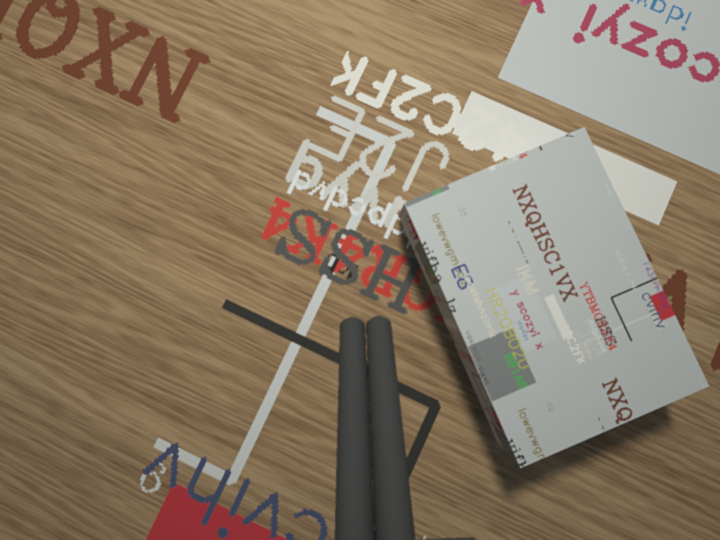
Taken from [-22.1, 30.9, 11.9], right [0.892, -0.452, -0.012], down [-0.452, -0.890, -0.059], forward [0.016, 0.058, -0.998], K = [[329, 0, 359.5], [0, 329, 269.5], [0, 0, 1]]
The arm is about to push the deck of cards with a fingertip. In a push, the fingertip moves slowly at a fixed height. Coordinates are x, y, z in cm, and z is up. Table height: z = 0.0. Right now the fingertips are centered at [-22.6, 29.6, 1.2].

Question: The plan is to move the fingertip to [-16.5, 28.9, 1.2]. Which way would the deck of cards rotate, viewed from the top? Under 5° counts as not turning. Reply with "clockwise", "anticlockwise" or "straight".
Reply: clockwise

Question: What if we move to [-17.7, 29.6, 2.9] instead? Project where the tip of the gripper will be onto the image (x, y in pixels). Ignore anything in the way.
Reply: [524, 257]

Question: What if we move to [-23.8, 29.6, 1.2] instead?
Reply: [332, 348]

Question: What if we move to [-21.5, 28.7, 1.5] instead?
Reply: [409, 341]
